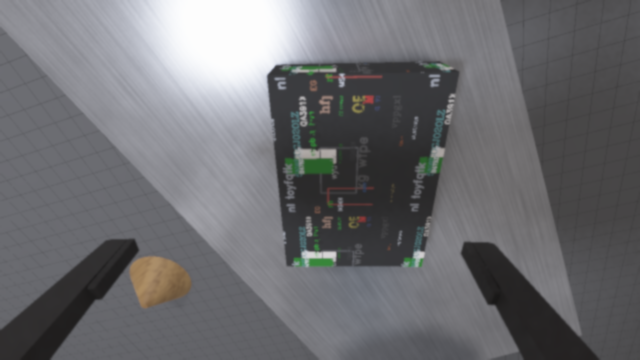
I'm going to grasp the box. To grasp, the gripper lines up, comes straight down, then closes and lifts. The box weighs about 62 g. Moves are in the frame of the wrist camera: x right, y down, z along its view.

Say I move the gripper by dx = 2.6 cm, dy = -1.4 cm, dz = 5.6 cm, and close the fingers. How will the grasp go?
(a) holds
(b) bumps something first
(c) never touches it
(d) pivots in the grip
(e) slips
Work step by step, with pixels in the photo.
Open fingertips: (254, 193) and (462, 193)
Their height above the table: 3.1 cm
Way in: clear.
Between the pads: nothing. They close 0.4 cm short of it.
Answer: c
